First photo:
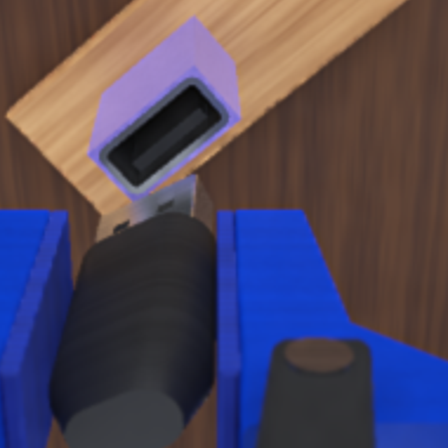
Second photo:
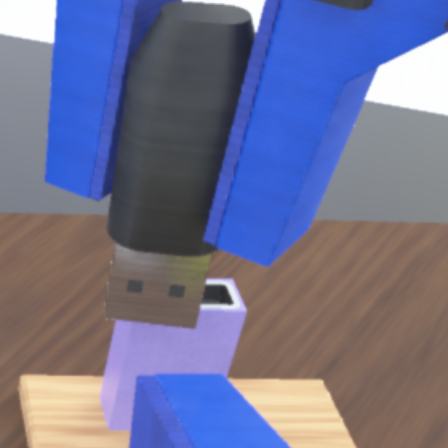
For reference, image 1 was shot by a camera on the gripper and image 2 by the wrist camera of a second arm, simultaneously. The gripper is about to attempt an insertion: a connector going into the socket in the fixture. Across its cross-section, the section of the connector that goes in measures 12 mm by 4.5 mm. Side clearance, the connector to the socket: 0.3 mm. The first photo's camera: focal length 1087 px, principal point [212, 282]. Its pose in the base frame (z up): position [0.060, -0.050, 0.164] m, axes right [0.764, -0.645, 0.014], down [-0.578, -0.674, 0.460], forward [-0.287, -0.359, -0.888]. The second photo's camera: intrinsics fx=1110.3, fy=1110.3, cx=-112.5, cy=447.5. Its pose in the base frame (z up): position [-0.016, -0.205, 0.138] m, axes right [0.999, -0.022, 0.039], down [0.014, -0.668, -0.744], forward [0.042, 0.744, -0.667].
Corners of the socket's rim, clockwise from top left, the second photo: [136, 282], [225, 284], [235, 305], [143, 303]
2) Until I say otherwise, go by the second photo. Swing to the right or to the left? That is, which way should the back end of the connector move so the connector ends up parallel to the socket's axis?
Right
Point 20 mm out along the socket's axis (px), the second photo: [219, 160]
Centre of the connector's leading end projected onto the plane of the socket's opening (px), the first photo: [157, 209]
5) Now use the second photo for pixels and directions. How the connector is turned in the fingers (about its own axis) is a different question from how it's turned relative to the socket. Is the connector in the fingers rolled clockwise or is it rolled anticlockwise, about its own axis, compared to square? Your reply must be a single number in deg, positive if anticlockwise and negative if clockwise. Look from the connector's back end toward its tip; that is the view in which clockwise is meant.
27
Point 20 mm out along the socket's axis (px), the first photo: [158, 211]
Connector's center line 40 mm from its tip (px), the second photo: [206, 12]
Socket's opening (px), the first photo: [163, 136]
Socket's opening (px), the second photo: [185, 294]
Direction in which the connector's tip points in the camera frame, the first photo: [0.02, -0.48, 0.88]
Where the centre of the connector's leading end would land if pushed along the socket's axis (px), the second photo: [149, 318]
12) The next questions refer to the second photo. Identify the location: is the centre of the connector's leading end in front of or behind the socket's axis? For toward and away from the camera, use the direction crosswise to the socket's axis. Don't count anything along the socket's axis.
In front
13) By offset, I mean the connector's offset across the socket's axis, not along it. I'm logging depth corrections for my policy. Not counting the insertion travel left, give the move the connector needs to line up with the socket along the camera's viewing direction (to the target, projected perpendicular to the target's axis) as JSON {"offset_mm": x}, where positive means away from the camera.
{"offset_mm": 7.6}
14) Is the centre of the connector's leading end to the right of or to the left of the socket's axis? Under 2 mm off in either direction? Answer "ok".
Left
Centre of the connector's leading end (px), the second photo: [149, 315]
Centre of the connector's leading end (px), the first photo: [156, 211]
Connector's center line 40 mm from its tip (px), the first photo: [124, 428]
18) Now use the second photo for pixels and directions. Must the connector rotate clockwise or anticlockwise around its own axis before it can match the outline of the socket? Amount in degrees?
Anticlockwise, 13°
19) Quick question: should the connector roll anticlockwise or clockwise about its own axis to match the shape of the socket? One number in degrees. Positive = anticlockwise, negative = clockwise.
13
